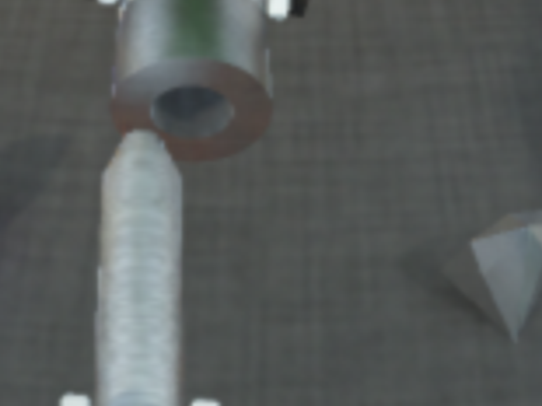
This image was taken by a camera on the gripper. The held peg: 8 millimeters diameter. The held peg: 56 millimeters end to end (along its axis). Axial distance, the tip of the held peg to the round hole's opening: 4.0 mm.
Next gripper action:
Tilt the held peg's rear end 8° closer to the camera, pivoting on its leading end. Move the held peg 5 mm right. Then slide it straight in.

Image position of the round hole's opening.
[191, 113]

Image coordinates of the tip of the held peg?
[142, 140]

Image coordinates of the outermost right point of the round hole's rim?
[232, 114]

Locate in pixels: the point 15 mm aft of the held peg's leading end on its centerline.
[140, 270]

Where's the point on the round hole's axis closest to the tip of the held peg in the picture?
[191, 141]

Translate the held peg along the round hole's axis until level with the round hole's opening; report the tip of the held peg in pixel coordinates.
[144, 111]
